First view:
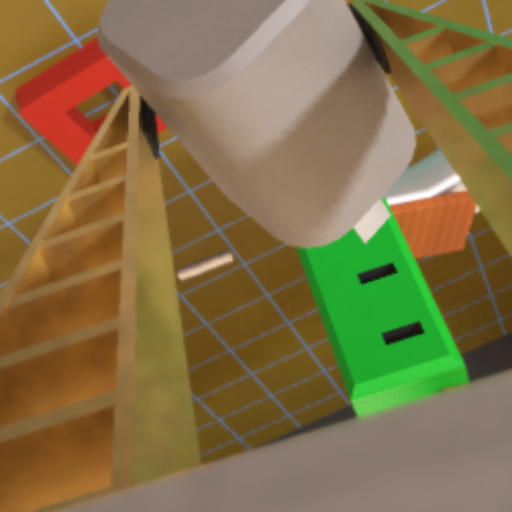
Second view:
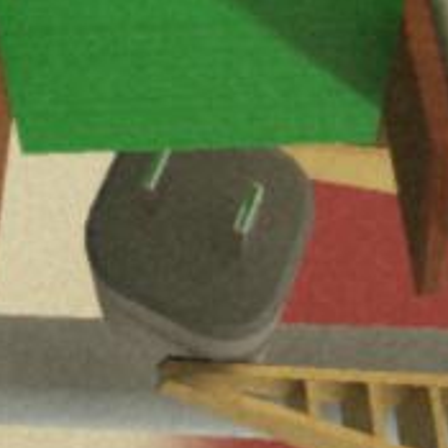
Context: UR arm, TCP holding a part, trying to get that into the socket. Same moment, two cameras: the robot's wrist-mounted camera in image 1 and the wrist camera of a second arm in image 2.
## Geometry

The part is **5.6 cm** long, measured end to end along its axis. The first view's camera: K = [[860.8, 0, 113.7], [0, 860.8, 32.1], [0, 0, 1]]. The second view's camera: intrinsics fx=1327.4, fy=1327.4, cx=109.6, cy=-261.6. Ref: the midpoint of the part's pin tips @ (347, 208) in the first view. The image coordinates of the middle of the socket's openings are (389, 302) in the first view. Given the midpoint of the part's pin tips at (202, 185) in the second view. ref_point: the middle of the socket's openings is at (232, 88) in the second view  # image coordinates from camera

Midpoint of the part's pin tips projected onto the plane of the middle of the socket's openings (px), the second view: (203, 77)
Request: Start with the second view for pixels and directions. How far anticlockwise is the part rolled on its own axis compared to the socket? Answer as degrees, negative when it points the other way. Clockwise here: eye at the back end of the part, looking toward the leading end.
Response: 26.8
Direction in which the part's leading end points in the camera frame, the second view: [-0.04, -0.55, -0.84]
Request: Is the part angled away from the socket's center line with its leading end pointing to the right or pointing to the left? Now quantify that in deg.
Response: Right, 1.0 degrees
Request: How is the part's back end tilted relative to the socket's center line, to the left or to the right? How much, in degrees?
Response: Left, 1.0 degrees
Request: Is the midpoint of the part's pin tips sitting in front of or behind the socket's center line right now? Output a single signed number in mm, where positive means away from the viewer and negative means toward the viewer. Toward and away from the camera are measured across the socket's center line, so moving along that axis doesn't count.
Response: 1
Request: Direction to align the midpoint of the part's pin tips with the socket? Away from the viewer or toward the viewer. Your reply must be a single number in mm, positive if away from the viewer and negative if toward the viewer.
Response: -1
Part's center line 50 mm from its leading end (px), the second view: (196, 269)
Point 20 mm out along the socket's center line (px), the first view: (370, 245)
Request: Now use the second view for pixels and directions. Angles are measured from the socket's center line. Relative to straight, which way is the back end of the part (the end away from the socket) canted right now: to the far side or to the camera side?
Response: Far side
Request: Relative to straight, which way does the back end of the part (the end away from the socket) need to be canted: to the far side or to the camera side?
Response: Camera side
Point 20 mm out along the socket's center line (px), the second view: (228, 167)
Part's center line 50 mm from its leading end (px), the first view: (218, 21)
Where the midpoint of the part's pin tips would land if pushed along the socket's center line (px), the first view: (376, 290)
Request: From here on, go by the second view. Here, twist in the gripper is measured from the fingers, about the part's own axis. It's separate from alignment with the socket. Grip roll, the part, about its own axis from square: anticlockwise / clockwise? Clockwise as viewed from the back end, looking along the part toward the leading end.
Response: Anticlockwise
